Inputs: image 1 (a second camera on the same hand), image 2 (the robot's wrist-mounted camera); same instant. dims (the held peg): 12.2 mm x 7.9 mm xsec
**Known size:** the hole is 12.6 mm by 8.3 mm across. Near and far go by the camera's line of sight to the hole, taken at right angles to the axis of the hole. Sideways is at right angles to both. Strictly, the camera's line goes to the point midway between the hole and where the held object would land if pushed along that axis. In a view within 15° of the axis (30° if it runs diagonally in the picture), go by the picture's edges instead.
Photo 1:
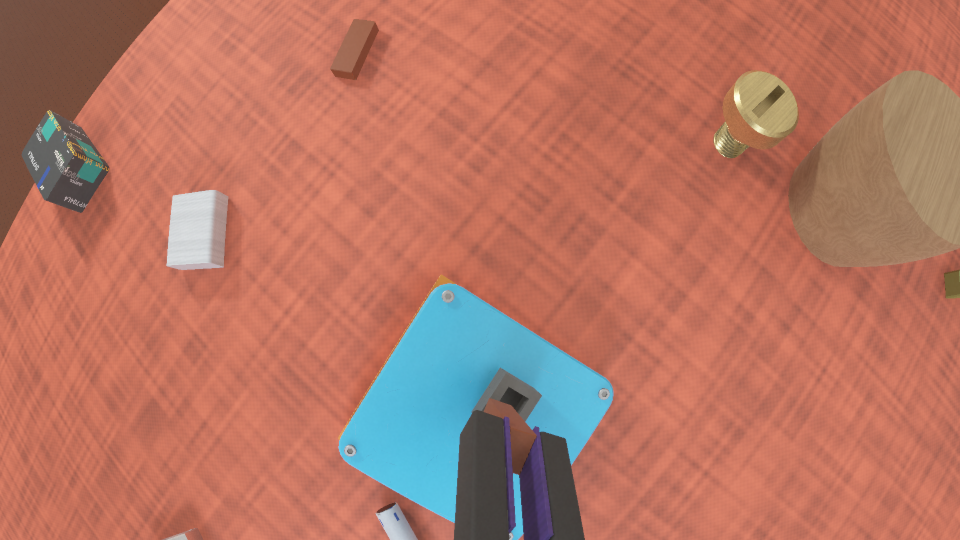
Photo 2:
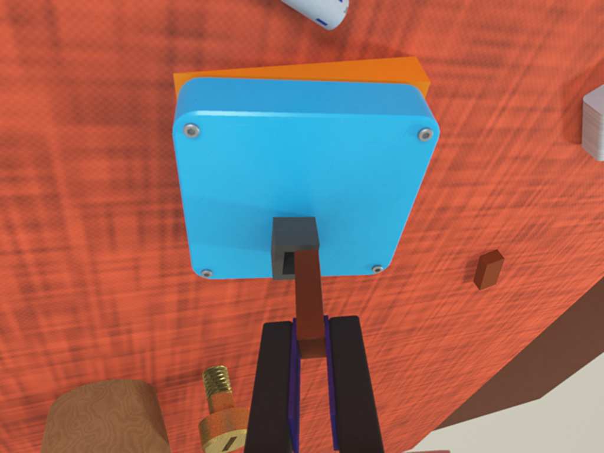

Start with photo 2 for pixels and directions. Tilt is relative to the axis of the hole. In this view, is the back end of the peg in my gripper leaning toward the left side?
Yes

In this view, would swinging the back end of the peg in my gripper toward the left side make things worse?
Yes

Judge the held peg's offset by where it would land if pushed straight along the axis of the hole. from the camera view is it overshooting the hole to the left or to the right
to the right

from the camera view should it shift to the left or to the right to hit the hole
to the left

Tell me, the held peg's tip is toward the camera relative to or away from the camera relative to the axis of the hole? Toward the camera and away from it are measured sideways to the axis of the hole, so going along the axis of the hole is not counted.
toward

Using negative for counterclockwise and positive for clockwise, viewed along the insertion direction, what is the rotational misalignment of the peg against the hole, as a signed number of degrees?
-11°

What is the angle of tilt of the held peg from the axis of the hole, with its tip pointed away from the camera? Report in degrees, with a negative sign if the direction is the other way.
1

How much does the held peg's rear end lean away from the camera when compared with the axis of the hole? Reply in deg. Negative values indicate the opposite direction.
-1
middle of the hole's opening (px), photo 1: [508, 408]
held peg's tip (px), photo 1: [493, 418]
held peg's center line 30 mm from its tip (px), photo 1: [513, 449]
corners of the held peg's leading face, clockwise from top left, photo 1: [489, 397], [511, 405], [497, 438], [475, 431]
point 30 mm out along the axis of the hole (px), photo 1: [526, 433]
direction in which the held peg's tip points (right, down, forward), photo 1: [-0.16, 0.00, 0.99]
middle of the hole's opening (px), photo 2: [295, 263]
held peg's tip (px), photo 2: [307, 260]
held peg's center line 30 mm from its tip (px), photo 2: [312, 343]
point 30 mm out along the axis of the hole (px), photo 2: [304, 342]
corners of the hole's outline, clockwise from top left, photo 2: [284, 251], [309, 251], [305, 273], [282, 274]
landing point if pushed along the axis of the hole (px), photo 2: [306, 253]
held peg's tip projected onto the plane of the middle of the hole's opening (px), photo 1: [491, 415]

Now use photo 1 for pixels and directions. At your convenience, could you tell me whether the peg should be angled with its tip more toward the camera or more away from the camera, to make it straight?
Away

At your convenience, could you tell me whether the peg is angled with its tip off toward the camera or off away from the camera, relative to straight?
Toward
